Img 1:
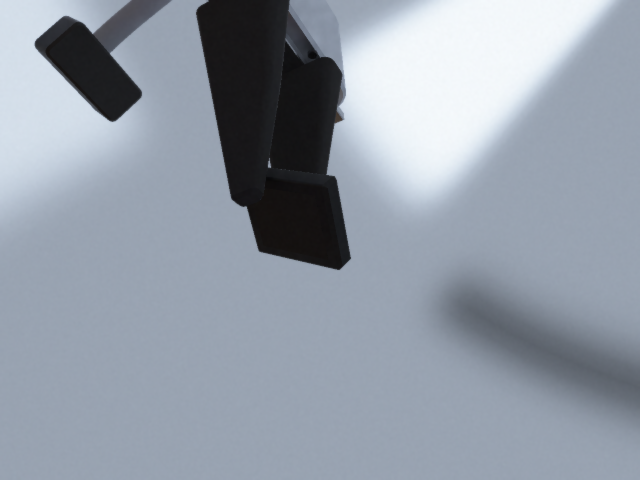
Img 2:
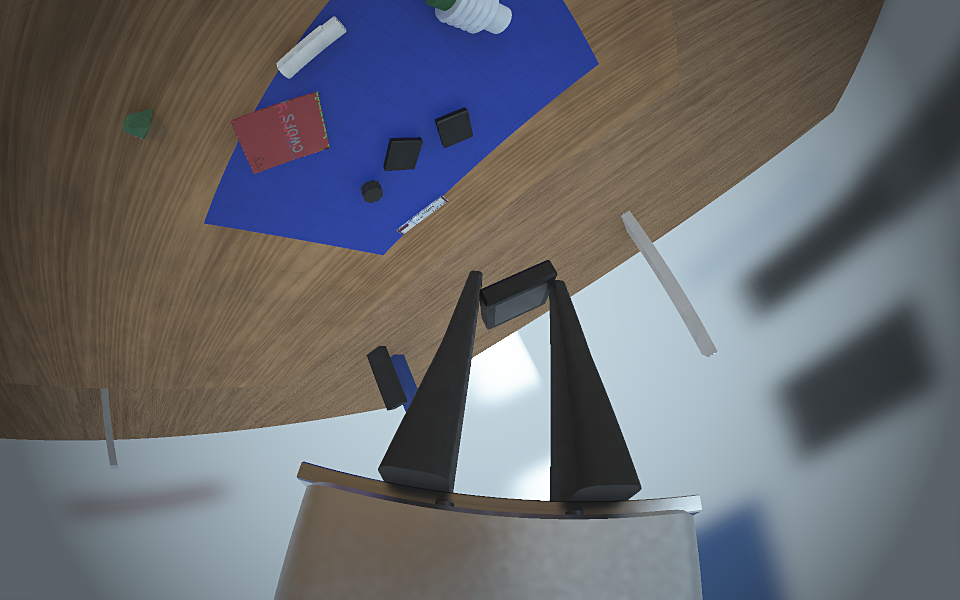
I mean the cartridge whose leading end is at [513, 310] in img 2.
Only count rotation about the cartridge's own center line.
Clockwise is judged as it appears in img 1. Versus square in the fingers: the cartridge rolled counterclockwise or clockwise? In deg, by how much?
clockwise, 31.3 degrees
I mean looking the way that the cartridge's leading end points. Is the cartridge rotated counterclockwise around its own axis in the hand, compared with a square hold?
yes
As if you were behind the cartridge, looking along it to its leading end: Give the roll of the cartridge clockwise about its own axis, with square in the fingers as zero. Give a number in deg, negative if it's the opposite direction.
-31.3
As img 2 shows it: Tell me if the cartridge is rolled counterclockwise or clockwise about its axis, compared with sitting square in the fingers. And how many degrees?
counterclockwise, 31.3 degrees
